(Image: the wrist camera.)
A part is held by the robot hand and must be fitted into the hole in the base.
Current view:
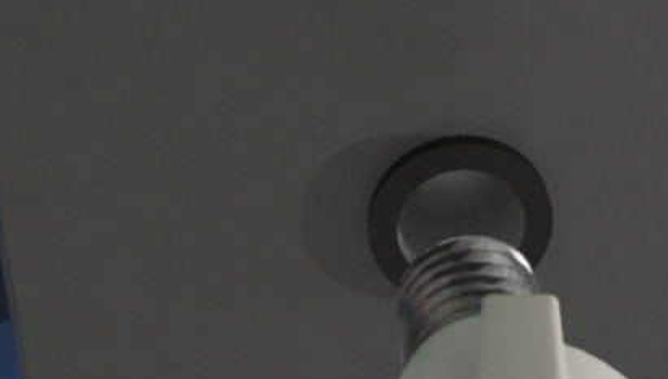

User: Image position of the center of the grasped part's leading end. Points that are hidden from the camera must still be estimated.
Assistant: (466, 292)
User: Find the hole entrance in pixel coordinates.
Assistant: (461, 227)
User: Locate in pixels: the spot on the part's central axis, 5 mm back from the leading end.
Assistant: (471, 317)
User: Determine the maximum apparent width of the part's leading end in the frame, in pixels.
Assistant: 130
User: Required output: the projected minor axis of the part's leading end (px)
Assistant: 109
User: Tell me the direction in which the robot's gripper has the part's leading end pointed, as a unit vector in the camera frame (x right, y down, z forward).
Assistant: [-0.16, -0.32, 0.93]
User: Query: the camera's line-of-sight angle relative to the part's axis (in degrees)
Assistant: 34
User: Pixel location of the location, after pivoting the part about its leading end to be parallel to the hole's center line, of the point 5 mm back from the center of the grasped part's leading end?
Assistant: (470, 317)
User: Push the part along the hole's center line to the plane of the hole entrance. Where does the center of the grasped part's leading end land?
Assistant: (450, 191)
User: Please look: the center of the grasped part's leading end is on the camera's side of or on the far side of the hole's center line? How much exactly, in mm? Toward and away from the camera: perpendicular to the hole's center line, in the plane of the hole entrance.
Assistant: 6 mm to the camera's side
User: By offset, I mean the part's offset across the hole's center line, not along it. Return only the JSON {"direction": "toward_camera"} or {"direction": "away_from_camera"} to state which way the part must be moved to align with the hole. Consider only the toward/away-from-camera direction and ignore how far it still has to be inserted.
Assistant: {"direction": "away_from_camera"}
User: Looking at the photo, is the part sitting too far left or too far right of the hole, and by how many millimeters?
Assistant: Too far left, 1 mm
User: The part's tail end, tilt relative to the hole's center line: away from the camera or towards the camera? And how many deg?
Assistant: 1 degree towards
